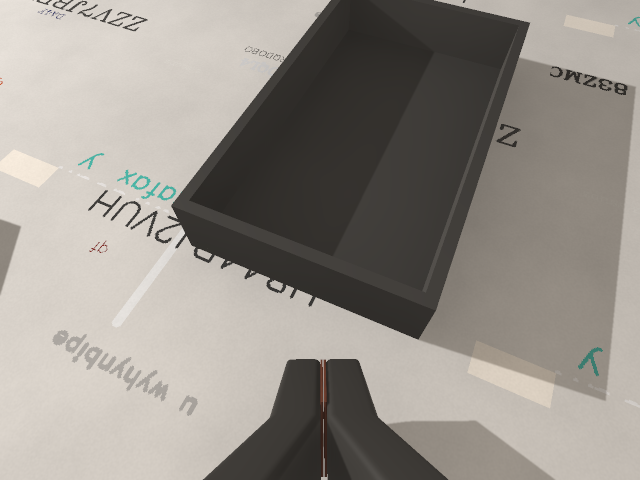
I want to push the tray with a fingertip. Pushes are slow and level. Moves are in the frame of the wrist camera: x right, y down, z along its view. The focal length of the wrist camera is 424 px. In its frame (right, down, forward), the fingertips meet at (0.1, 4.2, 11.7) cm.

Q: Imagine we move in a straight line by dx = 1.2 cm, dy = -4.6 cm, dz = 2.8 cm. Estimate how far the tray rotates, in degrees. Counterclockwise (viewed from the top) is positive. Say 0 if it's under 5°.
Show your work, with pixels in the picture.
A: The push goes from (323, 392) to (358, 227).
In the picture, it goes mostly up.
The center of mass is at (374, 133).
The push's line passes through the center of mass.
Pushing up, through the center of mass, slides it with almost no turn.
Answer: 0
